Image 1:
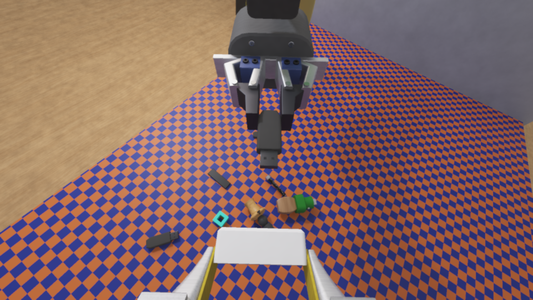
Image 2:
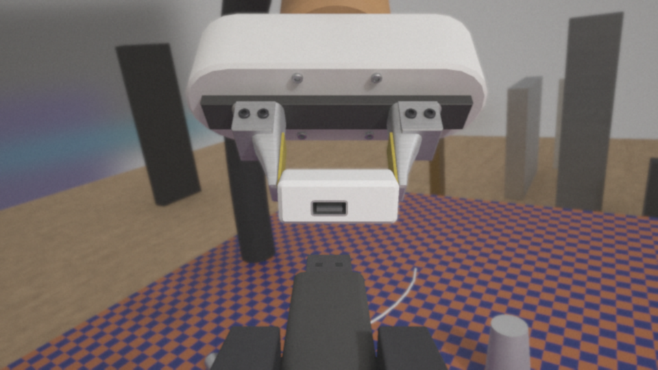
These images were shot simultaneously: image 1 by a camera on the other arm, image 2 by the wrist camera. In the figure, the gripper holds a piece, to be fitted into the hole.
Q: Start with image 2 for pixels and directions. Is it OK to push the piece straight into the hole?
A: Yes. It's lined up and straight, so guide it straight in.
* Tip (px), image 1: [268, 167]
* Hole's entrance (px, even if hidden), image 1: [267, 231]
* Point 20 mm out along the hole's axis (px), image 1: [268, 196]
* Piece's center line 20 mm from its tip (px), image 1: [269, 142]
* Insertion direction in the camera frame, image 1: [-0.02, 0.85, -0.52]
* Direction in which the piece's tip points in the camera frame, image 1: [-0.02, 0.85, -0.52]
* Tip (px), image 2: [328, 261]
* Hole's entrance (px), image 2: [329, 208]
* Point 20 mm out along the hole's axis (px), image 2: [329, 231]
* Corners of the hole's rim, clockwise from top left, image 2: [312, 201], [346, 201], [346, 214], [312, 214]
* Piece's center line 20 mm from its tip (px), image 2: [328, 304]
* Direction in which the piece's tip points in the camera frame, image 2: [0.00, -0.32, 0.95]
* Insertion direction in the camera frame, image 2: [0.00, -0.32, 0.95]
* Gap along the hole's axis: 39.5 mm
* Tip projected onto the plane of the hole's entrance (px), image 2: [329, 208]
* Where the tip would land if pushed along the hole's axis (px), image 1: [267, 231]
